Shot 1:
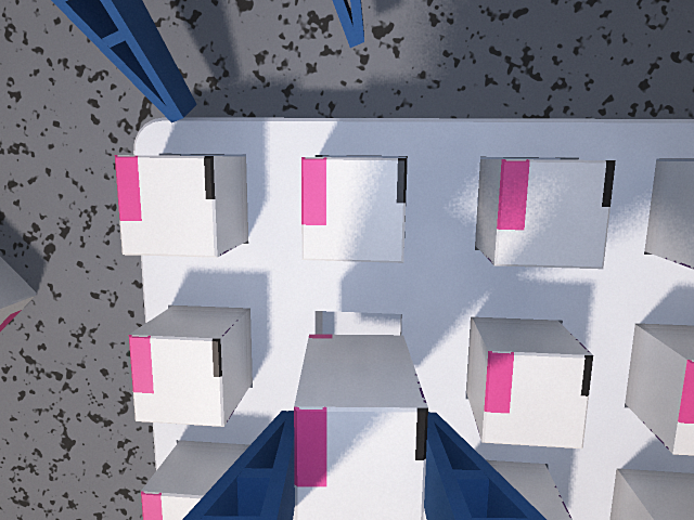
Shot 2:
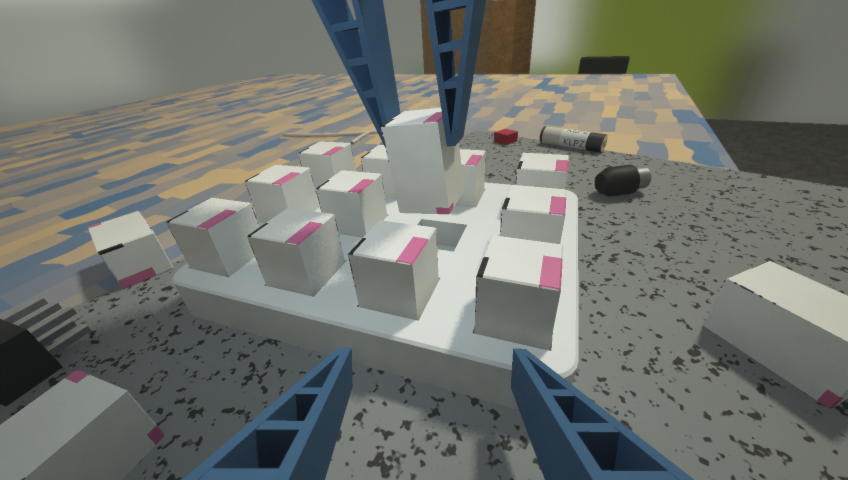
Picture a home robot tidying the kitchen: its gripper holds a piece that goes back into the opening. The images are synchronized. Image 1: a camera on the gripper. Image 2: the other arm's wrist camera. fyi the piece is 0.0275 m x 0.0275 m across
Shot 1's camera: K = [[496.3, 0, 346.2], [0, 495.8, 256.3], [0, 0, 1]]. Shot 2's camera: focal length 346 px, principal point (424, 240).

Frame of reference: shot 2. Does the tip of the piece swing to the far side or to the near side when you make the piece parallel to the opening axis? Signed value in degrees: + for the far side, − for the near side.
1

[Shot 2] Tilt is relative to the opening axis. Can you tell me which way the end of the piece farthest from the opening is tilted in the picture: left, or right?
Left

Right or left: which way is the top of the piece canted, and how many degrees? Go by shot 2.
Left, 5 degrees
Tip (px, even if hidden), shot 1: (355, 377)
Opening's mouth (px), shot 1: (357, 353)
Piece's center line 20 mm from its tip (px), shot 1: (357, 410)
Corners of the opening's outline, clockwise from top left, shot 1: (315, 310), (402, 314), (399, 395), (315, 391)
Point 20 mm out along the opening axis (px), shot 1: (352, 379)
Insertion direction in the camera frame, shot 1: [0.09, -0.19, 0.98]
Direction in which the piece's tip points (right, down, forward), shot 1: [0.00, -0.18, 0.98]
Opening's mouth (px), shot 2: (436, 234)
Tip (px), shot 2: (432, 202)
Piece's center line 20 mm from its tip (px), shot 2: (427, 166)
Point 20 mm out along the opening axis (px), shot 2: (434, 202)
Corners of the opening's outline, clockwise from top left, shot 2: (421, 218), (467, 224), (453, 251), (402, 243)
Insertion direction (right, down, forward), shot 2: [0.06, 0.84, 0.54]
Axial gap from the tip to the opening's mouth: 20 mm
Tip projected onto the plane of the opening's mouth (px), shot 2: (434, 234)
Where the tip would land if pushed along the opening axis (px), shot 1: (360, 352)
